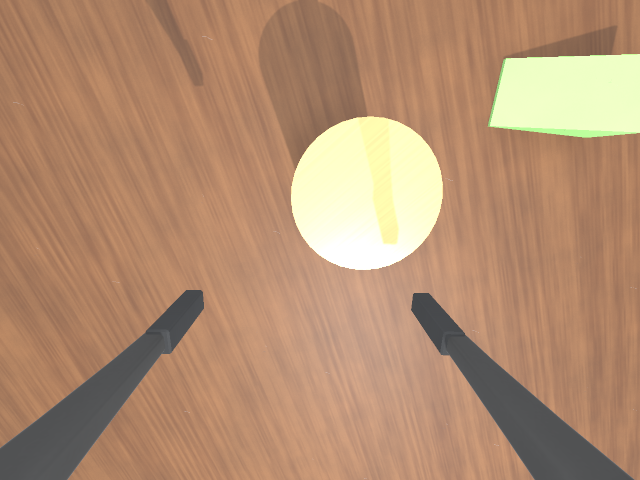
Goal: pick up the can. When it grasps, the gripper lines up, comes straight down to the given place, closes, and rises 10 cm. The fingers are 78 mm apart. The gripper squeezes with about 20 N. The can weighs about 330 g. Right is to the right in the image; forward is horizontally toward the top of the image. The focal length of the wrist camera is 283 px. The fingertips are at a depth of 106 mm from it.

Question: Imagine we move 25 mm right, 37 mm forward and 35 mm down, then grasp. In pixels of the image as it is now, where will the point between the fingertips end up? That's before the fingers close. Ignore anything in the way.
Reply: (364, 190)

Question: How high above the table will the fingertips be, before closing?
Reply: 113 mm

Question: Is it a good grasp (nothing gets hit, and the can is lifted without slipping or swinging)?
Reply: Yes.

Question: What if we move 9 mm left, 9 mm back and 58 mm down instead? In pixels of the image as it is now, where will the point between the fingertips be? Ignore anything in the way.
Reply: (293, 267)

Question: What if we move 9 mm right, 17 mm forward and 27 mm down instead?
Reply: (330, 237)
